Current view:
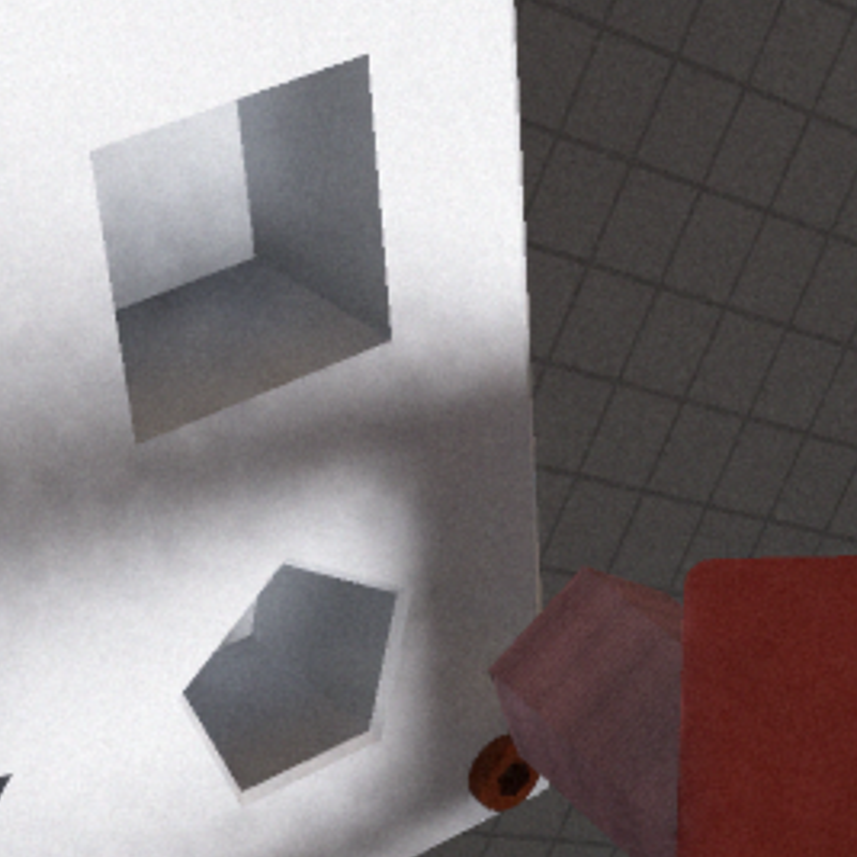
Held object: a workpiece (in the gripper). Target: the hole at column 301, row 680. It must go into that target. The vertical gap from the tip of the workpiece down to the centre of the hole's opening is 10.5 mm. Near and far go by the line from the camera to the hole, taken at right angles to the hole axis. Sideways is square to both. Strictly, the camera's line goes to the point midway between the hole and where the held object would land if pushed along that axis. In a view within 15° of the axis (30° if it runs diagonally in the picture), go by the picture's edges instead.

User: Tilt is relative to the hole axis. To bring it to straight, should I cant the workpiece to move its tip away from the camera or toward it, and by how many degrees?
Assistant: Tip away from the camera, 3.5°
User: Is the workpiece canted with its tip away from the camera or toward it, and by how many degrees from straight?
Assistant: Tip toward the camera, 3.5°
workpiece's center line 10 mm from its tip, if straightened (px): (676, 728)
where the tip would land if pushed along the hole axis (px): (480, 591)
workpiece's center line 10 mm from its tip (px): (673, 741)
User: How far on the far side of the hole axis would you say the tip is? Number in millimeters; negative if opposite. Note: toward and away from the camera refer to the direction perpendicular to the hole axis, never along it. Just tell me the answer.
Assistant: 8.8
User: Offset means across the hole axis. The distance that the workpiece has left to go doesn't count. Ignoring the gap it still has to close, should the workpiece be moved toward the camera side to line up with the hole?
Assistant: Yes
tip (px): (576, 658)
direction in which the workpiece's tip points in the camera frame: [-0.54, -0.54, 0.64]
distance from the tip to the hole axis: 14.9 mm
